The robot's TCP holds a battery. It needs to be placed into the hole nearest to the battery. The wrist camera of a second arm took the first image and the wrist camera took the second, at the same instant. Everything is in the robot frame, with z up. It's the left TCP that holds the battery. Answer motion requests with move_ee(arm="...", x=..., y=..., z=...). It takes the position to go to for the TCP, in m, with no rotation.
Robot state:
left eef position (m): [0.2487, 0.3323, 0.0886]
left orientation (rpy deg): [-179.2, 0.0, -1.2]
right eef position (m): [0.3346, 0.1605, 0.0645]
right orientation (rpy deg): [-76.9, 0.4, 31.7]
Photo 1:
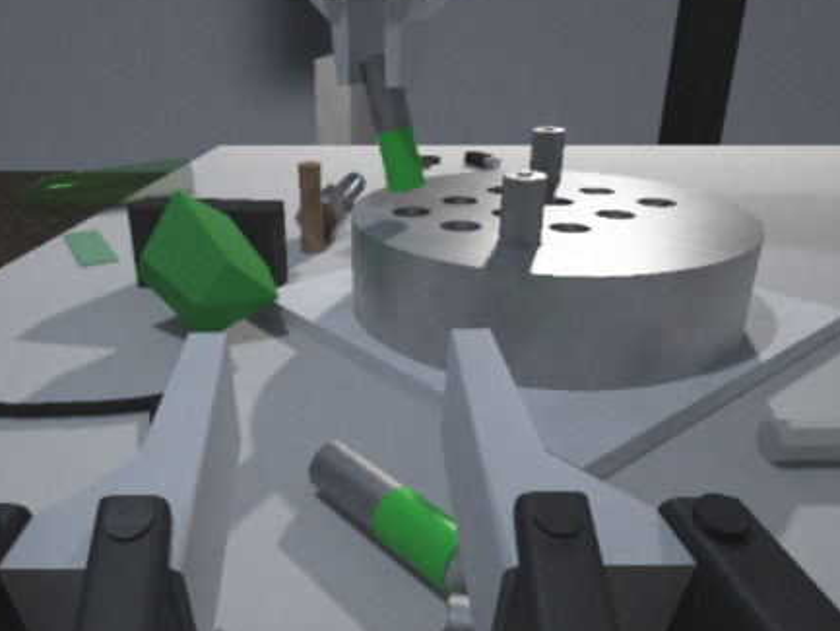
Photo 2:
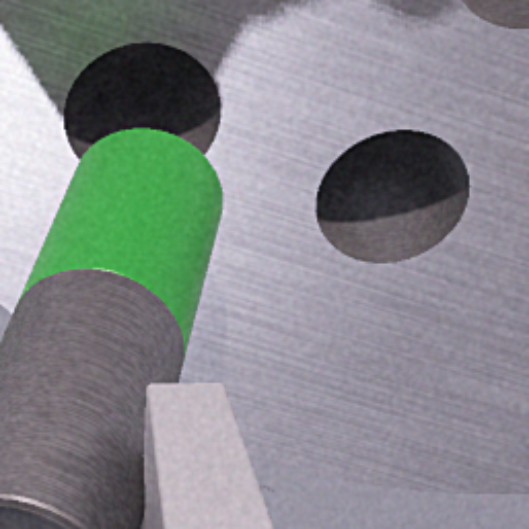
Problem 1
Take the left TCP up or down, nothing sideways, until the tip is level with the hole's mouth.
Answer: move_ee(arm="left", x=0.2487, y=0.3323, z=0.0787)

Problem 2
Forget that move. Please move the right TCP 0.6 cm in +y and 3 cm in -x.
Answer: move_ee(arm="right", x=0.3046, y=0.1665, z=0.0645)
